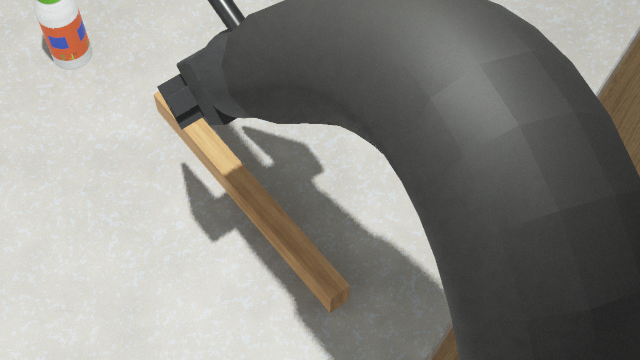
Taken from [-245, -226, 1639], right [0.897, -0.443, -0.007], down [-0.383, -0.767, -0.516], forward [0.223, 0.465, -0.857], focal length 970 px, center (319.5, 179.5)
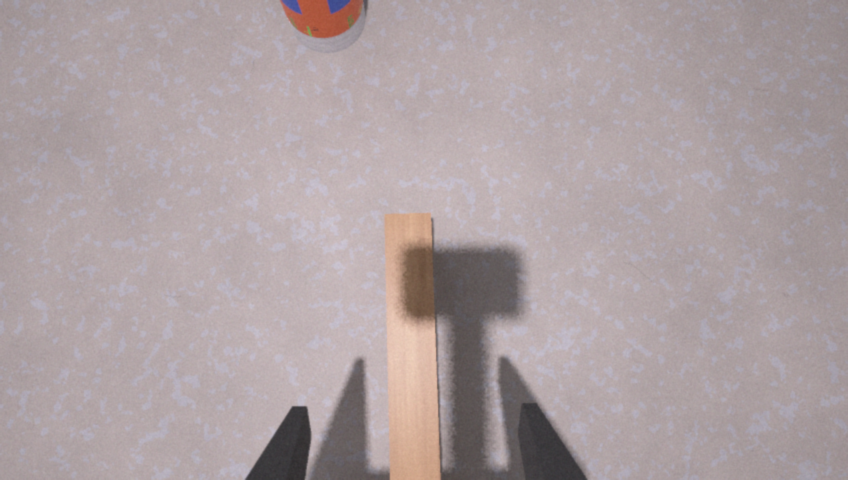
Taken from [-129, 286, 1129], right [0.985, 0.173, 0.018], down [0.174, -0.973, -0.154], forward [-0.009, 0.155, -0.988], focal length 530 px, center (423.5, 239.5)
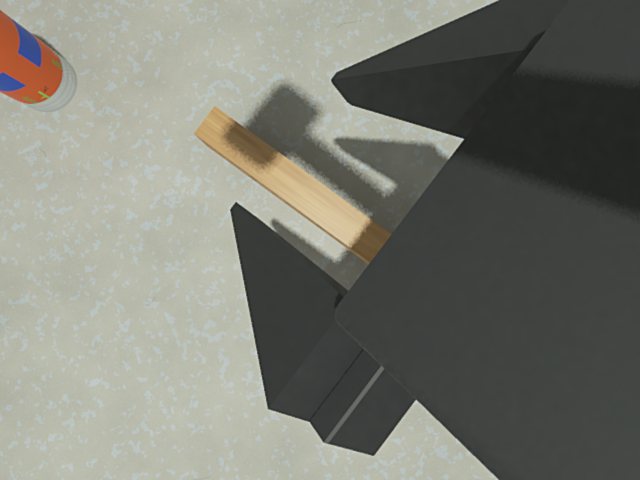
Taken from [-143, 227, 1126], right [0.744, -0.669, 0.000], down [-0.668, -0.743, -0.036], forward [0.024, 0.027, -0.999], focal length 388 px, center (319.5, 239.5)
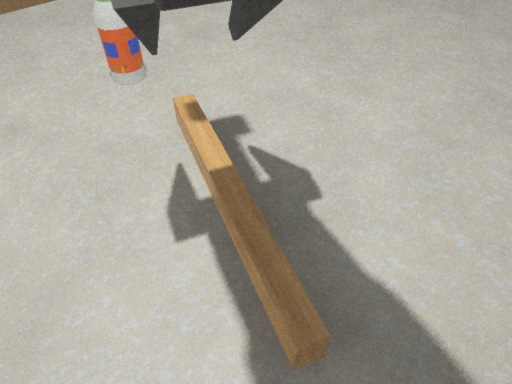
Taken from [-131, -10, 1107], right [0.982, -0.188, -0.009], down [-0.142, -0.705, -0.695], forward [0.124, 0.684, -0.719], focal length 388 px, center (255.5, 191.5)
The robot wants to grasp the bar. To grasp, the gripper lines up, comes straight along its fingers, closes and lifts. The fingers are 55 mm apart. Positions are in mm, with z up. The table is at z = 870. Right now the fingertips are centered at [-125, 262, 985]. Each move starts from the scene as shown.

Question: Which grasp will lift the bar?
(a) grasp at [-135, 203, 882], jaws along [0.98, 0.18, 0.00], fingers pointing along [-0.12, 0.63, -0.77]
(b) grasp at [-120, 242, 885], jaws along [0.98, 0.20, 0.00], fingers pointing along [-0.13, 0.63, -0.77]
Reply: (b)

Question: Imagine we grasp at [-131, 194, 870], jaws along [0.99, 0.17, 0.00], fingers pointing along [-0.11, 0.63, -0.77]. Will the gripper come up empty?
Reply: Yes

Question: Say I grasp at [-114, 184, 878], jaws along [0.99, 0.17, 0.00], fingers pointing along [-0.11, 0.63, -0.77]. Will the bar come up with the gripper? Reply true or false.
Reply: true

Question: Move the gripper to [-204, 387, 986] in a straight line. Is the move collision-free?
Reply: Yes.

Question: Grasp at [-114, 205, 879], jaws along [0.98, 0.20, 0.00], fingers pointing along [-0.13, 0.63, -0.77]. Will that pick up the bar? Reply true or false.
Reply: true

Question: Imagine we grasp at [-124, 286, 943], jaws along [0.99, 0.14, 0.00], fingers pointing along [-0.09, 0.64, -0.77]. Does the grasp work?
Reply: No

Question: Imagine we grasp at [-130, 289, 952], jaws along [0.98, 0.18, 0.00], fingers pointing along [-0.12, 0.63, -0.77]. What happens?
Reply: The fingers miss it, and close on air.

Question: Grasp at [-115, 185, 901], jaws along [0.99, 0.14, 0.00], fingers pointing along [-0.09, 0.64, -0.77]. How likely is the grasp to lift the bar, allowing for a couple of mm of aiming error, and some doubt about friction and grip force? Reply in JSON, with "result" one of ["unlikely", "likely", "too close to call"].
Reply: {"result": "too close to call"}

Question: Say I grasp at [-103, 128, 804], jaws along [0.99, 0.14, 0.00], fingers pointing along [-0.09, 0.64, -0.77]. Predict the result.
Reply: A finger hits the table on the way in.

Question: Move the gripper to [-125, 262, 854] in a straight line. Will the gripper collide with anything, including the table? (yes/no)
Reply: yes

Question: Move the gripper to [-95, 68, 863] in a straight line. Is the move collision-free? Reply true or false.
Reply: false
